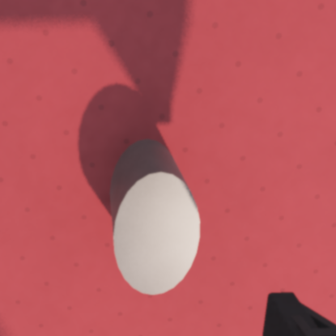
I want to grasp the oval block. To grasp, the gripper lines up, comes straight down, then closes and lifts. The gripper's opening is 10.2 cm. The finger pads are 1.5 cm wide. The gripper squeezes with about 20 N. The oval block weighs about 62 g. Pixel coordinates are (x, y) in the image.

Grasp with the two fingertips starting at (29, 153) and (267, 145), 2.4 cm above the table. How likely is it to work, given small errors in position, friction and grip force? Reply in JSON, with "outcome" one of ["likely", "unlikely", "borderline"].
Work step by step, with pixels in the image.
Way in: clear.
The fingers overlap it by 2.0 cm from their tips.
They meet a corner or a slope.
That's too steep for friction to hold.
Answer: {"outcome": "unlikely"}
